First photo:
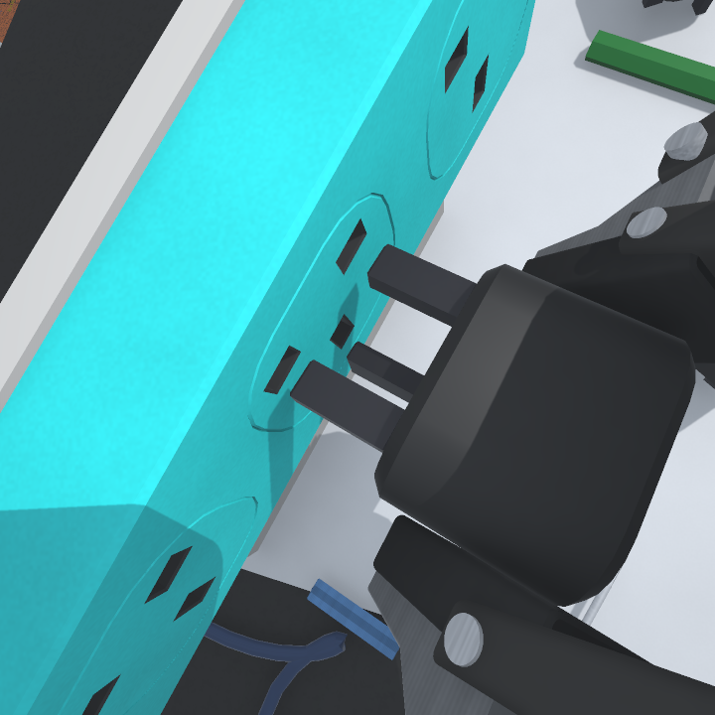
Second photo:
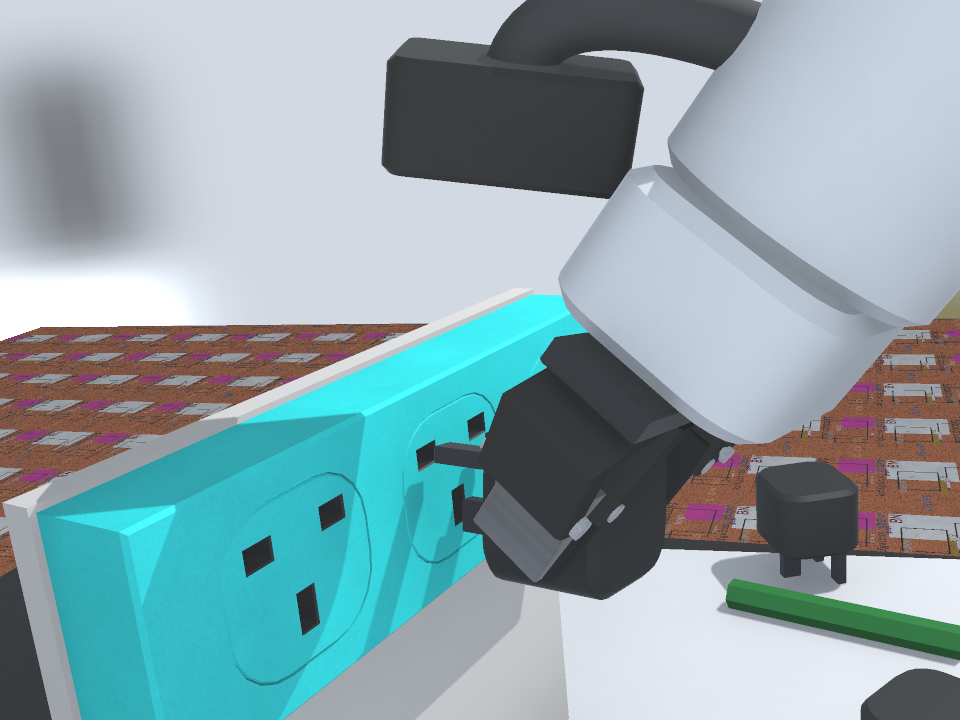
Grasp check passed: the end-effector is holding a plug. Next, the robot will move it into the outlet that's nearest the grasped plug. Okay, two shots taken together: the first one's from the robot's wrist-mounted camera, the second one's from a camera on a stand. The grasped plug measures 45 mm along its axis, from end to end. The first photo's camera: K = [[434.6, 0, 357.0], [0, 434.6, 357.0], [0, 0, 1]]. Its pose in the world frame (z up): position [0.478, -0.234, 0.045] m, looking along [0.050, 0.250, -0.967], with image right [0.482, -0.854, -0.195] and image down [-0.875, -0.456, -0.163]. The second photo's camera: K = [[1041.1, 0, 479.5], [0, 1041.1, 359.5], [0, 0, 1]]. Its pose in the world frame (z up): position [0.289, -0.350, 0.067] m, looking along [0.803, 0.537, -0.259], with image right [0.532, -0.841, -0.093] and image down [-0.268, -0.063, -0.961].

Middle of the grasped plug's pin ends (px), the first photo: (348, 342)
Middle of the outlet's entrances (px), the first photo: (333, 323)
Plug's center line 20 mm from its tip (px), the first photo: (451, 396)
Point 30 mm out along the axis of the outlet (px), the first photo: (491, 405)
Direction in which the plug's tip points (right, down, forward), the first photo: [-0.85, -0.46, 0.25]
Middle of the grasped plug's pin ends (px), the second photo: (466, 483)
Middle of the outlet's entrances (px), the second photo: (456, 476)
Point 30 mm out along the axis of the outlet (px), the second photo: (563, 492)
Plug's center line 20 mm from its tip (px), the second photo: (537, 494)
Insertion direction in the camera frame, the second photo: [-0.84, -0.06, 0.54]
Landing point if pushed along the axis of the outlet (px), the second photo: (452, 481)
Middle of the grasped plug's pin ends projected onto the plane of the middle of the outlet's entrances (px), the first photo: (329, 332)

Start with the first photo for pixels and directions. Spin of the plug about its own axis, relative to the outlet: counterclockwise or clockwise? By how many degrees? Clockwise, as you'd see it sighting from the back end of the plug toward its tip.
11° clockwise

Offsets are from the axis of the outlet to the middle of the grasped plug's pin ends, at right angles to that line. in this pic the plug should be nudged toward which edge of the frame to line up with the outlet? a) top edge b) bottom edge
a

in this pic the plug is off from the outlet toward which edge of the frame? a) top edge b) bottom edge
b
